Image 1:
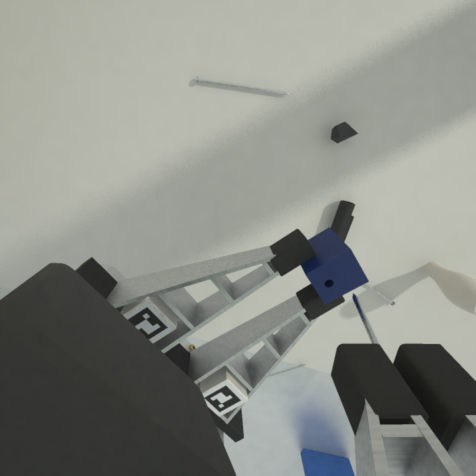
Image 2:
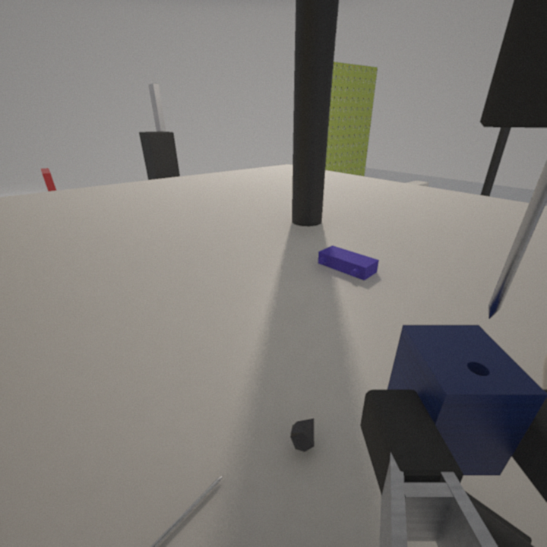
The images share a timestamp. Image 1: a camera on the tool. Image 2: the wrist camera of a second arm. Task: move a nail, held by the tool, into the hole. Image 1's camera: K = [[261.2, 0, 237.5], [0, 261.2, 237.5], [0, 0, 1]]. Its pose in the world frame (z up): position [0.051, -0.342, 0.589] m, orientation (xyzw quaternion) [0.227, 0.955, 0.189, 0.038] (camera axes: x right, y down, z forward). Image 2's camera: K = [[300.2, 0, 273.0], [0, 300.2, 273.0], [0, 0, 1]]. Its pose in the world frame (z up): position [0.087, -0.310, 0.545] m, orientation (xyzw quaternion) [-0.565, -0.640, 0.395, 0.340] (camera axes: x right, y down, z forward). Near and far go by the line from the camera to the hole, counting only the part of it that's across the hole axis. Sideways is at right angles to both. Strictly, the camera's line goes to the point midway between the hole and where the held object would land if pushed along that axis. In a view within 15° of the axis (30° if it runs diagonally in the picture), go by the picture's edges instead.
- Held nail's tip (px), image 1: (353, 293)
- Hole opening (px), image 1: (329, 283)
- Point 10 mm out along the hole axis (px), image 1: (339, 299)
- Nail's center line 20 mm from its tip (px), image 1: (371, 333)
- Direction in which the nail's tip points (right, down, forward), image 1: [0.15, -0.37, 0.92]
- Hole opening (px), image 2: (478, 368)
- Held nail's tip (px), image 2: (489, 318)
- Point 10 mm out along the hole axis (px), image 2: (497, 323)
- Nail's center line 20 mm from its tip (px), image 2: (531, 217)
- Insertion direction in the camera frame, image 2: [0.00, 0.89, 0.46]
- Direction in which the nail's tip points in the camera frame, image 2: [0.11, 0.81, 0.57]
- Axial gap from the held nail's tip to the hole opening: 7.2 mm
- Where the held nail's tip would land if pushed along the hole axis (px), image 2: (477, 348)
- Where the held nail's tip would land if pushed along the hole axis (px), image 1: (345, 282)
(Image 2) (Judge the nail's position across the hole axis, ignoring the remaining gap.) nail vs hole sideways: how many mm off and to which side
1.3 mm, left
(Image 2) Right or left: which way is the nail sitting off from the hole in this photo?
left
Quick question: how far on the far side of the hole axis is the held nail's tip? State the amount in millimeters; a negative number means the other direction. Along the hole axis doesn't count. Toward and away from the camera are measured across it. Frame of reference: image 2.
5.9
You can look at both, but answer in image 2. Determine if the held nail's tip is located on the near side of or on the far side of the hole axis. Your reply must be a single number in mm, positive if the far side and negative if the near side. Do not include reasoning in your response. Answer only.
5.9
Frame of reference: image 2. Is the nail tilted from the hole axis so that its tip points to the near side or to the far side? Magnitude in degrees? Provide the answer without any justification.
Far side, 10°
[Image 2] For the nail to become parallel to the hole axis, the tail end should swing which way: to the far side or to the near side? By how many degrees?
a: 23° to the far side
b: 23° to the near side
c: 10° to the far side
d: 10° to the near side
c
